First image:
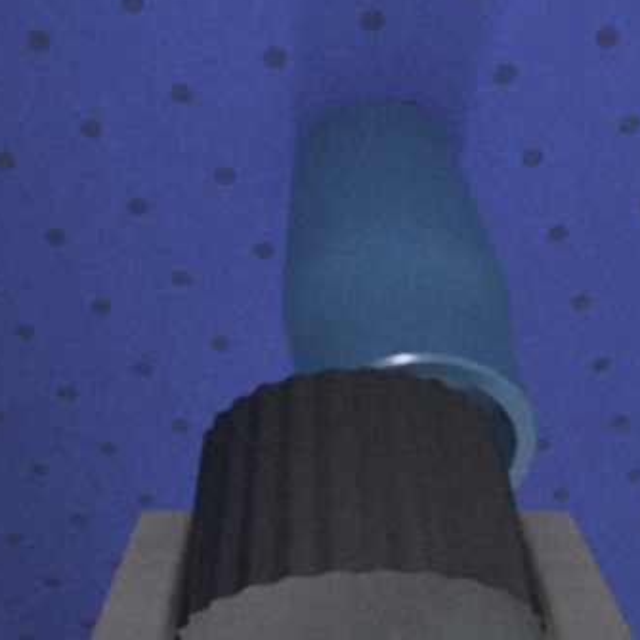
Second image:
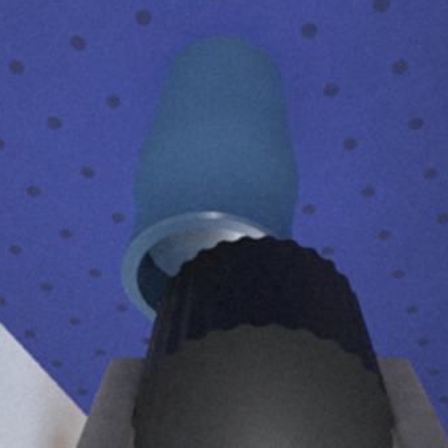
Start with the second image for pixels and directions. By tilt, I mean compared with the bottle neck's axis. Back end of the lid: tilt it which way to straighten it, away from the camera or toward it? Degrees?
Away from the camera, 11.3°

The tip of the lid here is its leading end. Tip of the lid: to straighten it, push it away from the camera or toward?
Toward

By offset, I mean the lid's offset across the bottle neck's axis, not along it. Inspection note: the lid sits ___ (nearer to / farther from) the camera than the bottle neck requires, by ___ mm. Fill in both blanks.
Farther from, 6 mm

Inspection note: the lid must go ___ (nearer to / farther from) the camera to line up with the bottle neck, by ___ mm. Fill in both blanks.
Nearer to, 6 mm

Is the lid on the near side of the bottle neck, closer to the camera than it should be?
No

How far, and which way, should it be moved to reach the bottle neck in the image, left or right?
10 mm left
